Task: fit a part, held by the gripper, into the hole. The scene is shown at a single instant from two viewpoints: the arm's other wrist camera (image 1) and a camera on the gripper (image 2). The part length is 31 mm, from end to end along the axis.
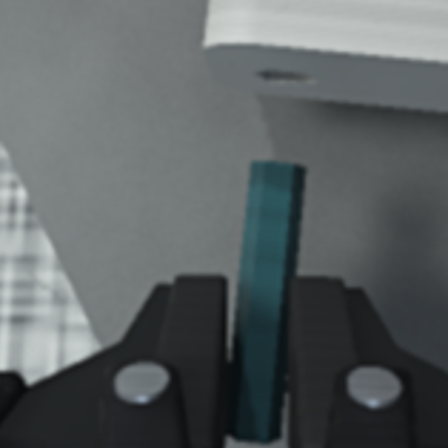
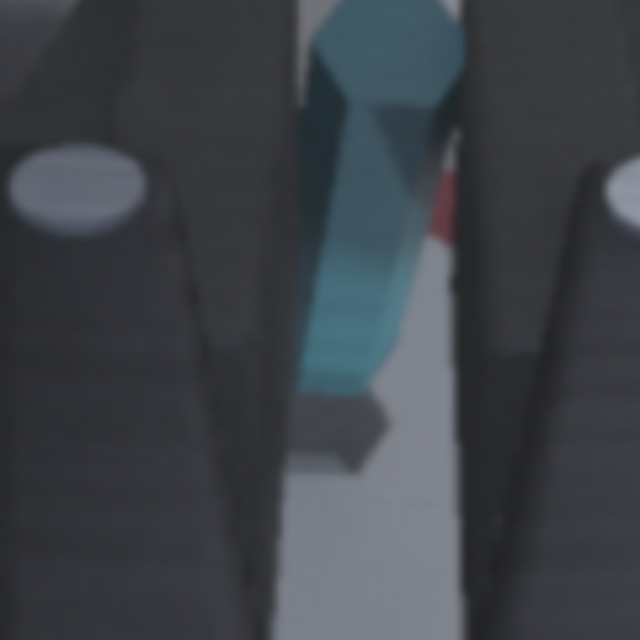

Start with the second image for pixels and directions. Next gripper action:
It's lined up and straight, so guide it straight in.
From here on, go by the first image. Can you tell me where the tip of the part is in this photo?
(278, 163)
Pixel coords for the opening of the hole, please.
(284, 77)
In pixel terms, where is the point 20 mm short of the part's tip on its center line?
(261, 332)
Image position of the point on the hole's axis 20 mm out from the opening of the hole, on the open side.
(269, 237)
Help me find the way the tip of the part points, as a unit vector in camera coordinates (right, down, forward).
[0.11, -0.97, 0.22]
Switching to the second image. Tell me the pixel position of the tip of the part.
(331, 344)
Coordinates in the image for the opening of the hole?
(322, 418)
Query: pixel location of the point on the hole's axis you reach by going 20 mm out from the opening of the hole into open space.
(350, 273)
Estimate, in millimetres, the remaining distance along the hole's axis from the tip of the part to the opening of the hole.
11 mm
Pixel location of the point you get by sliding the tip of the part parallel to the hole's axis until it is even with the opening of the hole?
(317, 418)
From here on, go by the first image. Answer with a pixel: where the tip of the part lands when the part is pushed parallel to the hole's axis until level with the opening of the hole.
(286, 77)
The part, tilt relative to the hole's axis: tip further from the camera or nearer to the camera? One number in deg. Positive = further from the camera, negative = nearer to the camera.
0.4
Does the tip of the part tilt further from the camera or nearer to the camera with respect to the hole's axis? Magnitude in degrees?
0.4° further
